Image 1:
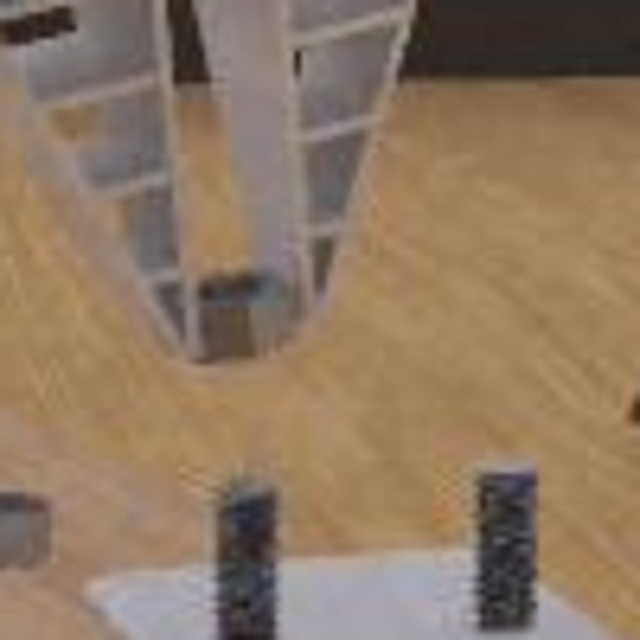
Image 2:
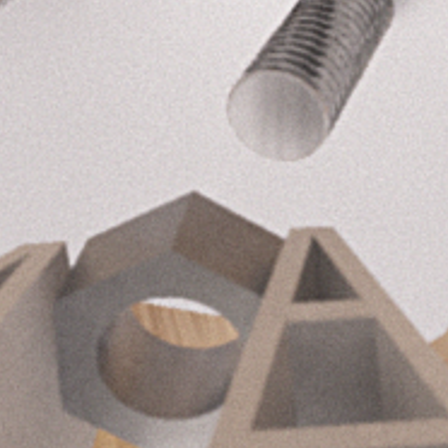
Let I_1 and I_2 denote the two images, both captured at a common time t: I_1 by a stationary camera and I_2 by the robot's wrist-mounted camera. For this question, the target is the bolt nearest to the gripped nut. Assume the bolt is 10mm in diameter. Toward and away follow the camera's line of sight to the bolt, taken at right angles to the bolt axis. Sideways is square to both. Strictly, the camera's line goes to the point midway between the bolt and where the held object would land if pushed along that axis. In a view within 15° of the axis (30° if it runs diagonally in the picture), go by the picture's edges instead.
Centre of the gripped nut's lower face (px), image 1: (238, 344)
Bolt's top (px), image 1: (246, 481)
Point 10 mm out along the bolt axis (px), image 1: (247, 413)
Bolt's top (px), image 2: (276, 118)
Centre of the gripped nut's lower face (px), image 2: (195, 291)
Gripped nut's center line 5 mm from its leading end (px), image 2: (182, 330)
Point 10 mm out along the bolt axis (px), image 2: (236, 179)
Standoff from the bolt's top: 19.3 mm
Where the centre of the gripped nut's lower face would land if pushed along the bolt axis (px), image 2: (278, 157)
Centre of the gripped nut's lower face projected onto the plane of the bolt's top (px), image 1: (237, 474)
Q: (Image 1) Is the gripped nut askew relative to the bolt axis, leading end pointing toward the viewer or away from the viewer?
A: Away
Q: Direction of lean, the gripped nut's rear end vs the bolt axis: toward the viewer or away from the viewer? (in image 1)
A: Toward
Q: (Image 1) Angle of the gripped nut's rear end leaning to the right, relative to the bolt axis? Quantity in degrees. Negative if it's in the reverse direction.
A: -9
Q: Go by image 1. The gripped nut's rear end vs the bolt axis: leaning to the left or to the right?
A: Left
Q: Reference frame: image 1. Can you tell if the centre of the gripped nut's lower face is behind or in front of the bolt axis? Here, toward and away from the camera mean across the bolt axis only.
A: Behind
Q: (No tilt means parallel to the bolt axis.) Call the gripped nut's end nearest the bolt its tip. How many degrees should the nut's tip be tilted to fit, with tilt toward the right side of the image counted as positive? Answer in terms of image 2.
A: 8°
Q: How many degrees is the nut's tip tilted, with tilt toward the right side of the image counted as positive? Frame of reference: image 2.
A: -8°
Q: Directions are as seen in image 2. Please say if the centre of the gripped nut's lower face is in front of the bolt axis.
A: No
